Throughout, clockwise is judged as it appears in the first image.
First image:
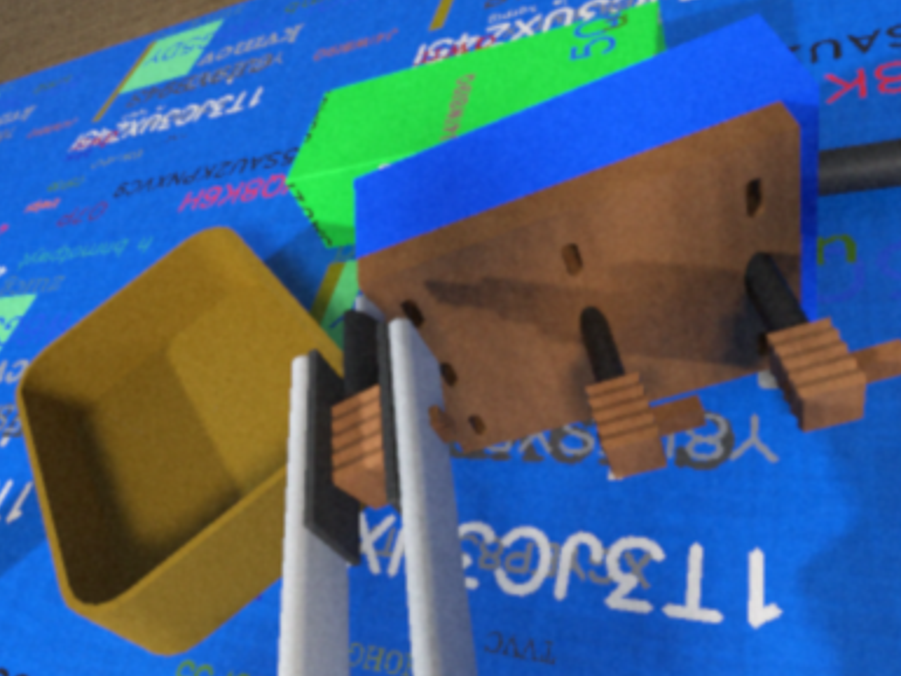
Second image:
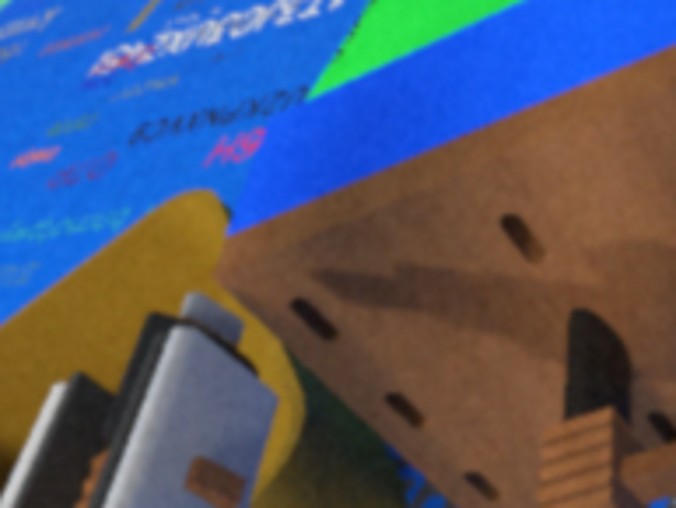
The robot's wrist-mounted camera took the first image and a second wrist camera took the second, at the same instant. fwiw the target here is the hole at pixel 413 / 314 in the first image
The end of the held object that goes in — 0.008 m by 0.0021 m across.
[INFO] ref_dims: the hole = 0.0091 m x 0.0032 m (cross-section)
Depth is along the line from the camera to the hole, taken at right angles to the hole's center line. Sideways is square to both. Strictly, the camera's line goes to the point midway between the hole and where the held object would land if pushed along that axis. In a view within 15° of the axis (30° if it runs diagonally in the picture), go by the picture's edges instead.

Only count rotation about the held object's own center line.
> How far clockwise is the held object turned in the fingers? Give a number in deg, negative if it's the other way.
-10

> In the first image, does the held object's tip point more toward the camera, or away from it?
away

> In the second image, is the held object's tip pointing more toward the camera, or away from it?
away
